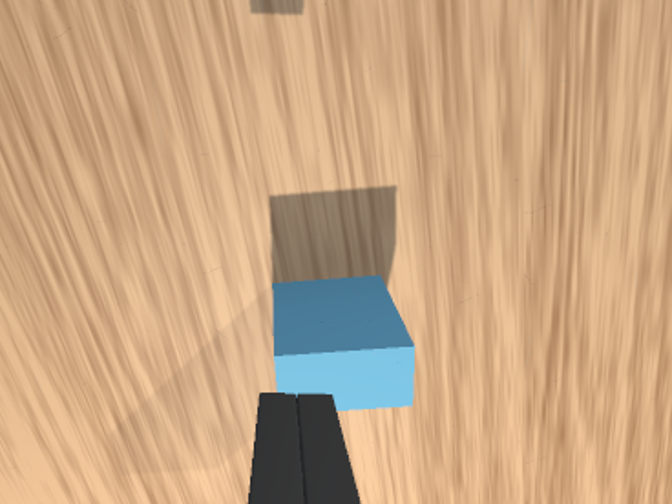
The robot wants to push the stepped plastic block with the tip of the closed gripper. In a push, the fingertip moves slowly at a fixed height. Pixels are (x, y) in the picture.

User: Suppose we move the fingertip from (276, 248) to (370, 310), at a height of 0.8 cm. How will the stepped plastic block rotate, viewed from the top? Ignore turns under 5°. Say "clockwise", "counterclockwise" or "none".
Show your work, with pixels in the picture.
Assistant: In the picture, it goes mostly right.
The center of mass is at (334, 342). Projected to the push's height, it's at (329, 321).
The push's line passes above the center of mass.
Pushing right, above the center of mass, turns it clockwise.
Answer: clockwise
